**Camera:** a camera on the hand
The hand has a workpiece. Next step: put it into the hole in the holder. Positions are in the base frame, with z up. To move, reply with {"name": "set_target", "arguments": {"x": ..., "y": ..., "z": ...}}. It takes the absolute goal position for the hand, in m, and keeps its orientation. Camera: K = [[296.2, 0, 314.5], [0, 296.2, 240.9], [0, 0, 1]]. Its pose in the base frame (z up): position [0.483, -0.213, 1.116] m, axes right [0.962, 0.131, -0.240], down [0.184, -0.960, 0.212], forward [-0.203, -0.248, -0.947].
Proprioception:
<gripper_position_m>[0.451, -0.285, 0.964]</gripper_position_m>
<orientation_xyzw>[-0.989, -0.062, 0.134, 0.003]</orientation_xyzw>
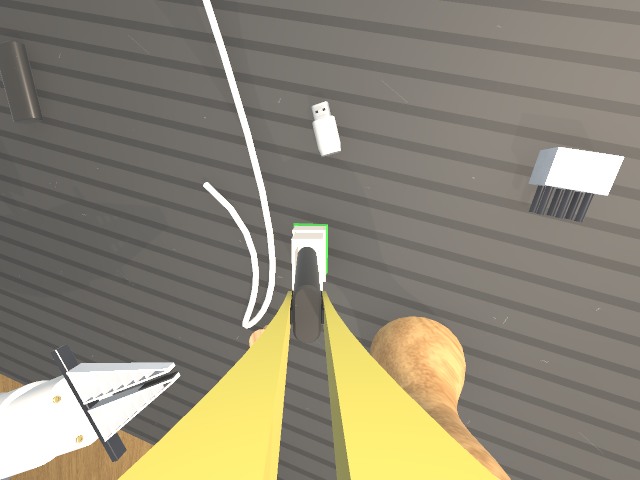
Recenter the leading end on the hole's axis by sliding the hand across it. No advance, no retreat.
{"name": "set_target", "arguments": {"x": 0.451, "y": -0.285, "z": 0.964}}
